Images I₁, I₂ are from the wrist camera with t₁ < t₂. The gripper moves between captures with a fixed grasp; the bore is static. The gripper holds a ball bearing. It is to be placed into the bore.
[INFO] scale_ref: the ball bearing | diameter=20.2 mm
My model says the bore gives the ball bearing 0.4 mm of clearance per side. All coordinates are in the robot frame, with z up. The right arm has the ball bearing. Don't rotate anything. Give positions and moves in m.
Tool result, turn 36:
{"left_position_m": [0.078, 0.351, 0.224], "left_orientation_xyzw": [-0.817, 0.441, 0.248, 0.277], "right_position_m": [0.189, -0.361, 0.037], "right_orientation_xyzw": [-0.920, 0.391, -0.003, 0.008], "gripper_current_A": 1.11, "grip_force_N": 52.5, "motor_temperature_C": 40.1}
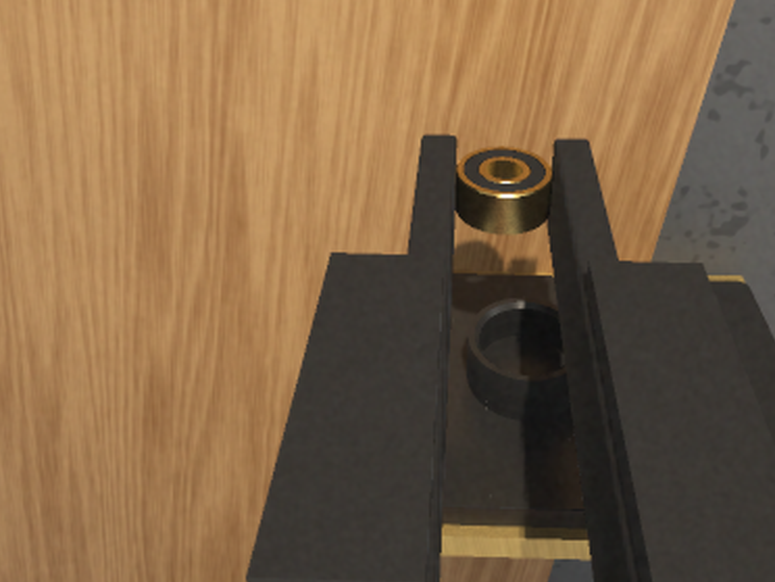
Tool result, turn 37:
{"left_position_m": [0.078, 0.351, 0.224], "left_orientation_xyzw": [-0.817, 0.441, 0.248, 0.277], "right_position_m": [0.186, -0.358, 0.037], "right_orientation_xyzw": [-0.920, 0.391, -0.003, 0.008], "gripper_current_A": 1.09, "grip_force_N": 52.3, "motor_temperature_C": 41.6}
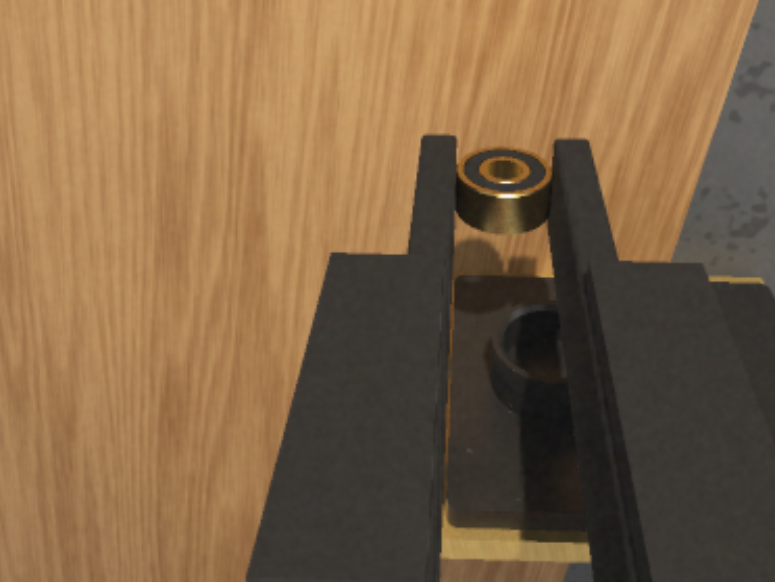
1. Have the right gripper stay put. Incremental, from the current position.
[0.000, 0.000, 0.000]
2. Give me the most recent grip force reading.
52.3 N
